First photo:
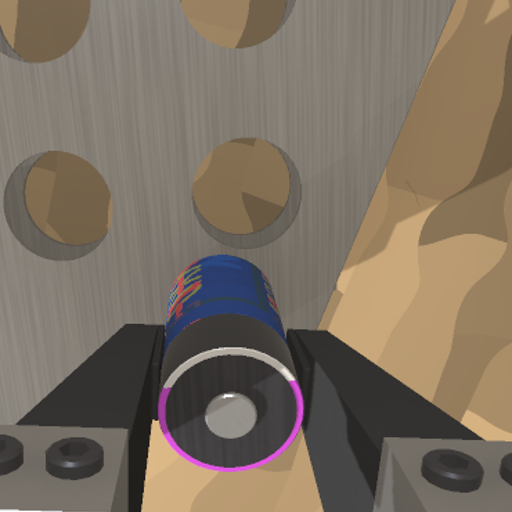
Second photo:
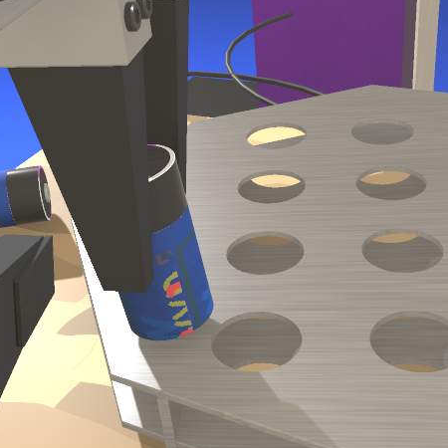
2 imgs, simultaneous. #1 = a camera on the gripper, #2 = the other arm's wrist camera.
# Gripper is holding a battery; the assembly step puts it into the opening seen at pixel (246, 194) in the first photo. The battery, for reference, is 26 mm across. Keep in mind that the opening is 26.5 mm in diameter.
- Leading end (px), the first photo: (221, 304)
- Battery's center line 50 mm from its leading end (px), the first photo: (230, 413)
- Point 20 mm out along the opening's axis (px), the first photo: (253, 206)
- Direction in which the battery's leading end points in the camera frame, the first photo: [0.00, -0.43, 0.90]
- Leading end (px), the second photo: (171, 313)
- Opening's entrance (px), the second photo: (256, 340)
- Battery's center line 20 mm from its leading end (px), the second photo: (155, 258)
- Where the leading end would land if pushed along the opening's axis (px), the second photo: (173, 323)
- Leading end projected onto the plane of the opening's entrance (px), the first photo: (220, 299)
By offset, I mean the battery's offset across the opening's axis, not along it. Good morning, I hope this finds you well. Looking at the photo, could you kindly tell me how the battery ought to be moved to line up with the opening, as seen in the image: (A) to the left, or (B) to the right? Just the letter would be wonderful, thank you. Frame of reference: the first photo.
B
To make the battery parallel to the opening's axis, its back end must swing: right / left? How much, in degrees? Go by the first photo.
0°
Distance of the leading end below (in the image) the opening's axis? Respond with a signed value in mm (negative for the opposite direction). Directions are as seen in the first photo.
+26.2
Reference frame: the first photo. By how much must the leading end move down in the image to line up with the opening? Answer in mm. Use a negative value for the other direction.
-26.2
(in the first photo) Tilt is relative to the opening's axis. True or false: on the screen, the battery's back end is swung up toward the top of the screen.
False
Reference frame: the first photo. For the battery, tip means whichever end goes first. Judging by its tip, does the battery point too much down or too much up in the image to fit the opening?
up
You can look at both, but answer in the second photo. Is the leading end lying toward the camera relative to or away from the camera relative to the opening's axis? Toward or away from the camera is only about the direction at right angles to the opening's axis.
Away
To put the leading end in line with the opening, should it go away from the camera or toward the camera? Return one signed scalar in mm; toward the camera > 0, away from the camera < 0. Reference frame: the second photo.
+12.4
